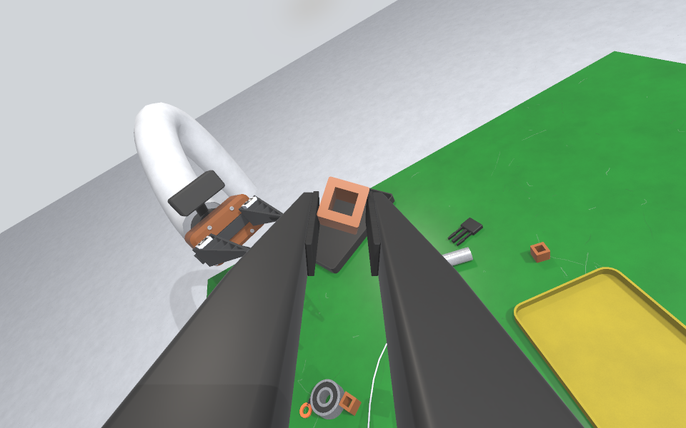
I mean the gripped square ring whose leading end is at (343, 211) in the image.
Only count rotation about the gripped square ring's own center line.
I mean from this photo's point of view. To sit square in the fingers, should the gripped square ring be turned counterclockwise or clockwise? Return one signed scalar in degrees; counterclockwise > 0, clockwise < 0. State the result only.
17
